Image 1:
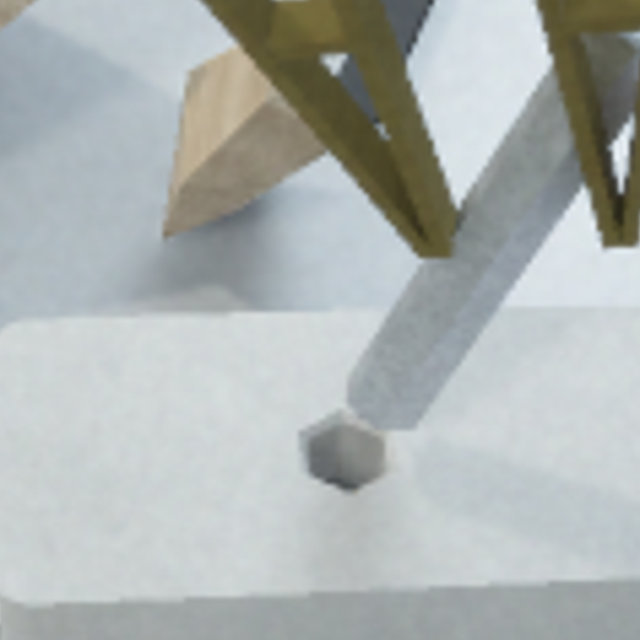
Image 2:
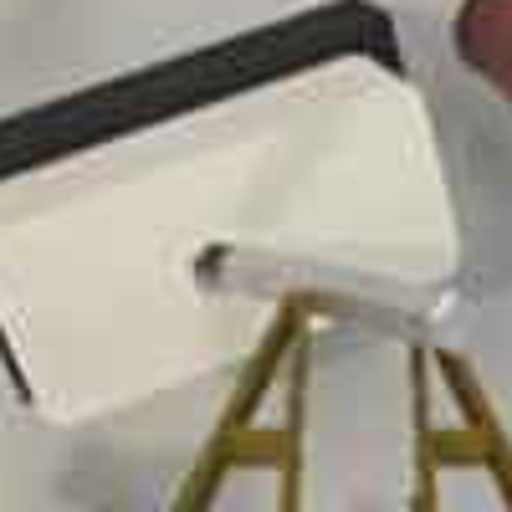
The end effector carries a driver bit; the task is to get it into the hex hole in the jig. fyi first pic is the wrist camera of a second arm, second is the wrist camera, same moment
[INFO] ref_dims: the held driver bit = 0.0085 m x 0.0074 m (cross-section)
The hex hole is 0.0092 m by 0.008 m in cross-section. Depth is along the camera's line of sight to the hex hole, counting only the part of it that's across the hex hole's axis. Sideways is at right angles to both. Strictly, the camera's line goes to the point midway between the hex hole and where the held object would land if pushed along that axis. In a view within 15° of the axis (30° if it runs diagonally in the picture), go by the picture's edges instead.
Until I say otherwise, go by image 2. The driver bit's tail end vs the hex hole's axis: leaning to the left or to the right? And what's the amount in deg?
Right, 22°
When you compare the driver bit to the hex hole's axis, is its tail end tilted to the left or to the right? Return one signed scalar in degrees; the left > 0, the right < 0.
-22
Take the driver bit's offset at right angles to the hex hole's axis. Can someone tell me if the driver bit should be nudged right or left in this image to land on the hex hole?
It should be nudged left.
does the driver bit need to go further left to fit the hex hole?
yes
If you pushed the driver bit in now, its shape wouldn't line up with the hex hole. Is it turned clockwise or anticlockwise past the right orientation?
It's turned clockwise past it.
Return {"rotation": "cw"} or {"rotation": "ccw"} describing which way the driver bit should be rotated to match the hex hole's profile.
{"rotation": "ccw"}
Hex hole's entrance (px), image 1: (347,451)
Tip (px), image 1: (378,406)
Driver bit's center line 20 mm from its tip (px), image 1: (474,263)
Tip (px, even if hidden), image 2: (240,269)
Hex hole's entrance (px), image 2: (219,269)
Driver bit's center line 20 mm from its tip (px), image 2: (315,289)
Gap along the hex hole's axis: 6 mm
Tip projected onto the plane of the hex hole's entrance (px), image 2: (232,256)
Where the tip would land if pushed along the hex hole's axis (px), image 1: (373,440)
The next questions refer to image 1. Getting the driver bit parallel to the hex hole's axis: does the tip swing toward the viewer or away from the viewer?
Away
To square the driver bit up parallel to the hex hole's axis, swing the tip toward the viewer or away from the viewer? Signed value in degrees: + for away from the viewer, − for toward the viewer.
10
